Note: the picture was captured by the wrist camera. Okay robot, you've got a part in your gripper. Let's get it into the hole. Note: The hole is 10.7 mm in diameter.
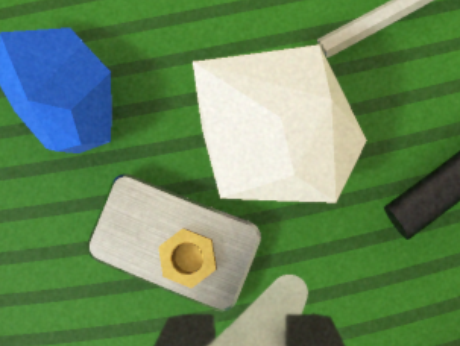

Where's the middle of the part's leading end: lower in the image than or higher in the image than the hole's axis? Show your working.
Tip at (289,292), hole at (186,258)
Gap along the axis ≈ 51.0 mm
Pushed straight in, it lands at (282,277)
Its miss has a component of 18.0 px down in the image
Scale that way ≈ 2.86 px/mm
Offset = 18.0 / 2.86 = 6.3 mm
=> Lower
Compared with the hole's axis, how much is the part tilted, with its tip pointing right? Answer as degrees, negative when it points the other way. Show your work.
Tip at (289,292)
50 mm back along its center line: (271,320)
If it were straight, that would be at (300,319)
The difference has a component of 28.7 px left
At about 5.25 px/mm, that's 28.7 / 5.25 = 5.5 mm
Its rear end leans asin(5.5 / 50) = 6° that way, so its tip points right
=> 6
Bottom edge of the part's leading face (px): (289,310)
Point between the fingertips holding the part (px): (249,323)
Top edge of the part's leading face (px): (289,274)
